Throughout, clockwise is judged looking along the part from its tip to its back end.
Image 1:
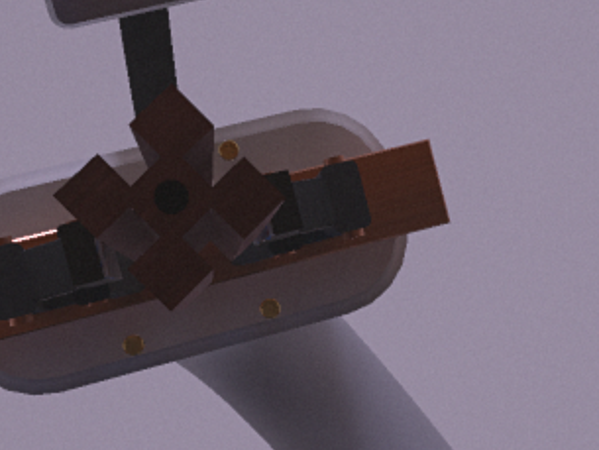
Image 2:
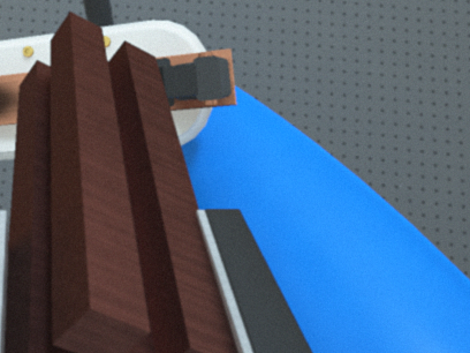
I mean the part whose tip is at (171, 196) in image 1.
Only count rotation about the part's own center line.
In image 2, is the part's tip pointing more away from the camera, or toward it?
away

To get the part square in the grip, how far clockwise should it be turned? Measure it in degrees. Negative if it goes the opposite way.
30
